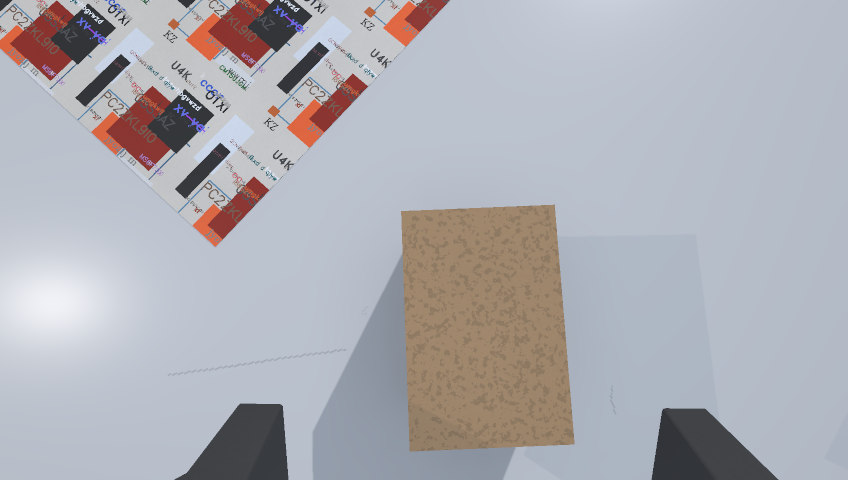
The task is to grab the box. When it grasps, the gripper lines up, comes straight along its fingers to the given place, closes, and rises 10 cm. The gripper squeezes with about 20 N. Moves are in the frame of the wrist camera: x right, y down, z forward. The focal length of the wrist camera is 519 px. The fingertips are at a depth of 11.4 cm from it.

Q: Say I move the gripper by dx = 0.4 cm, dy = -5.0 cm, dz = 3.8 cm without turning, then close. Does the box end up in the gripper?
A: Yes.

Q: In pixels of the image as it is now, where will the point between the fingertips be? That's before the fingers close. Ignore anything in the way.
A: (472, 225)
